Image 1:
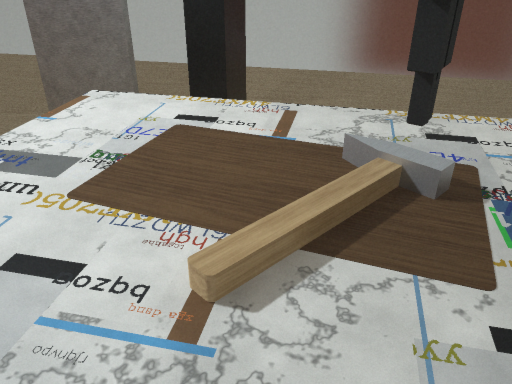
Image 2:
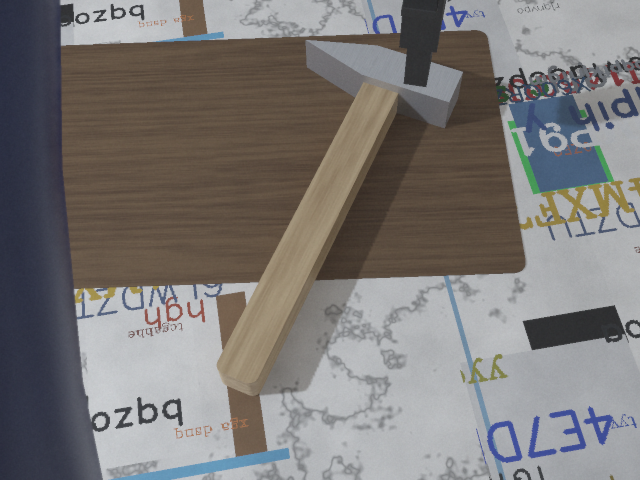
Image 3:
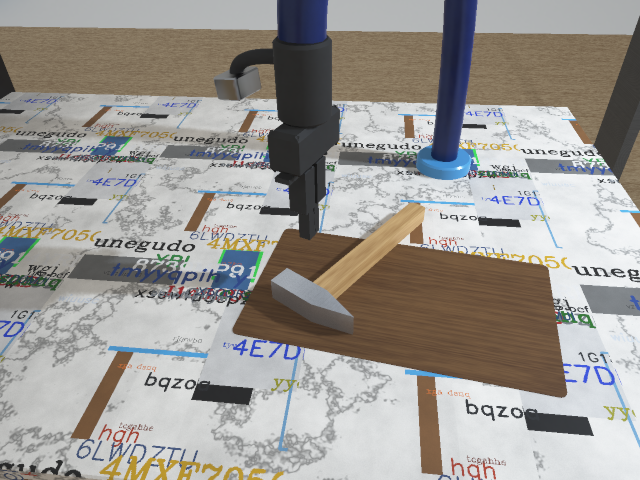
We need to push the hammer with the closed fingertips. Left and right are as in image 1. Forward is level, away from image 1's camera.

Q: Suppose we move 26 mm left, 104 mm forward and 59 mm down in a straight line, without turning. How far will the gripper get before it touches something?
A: About 97 mm
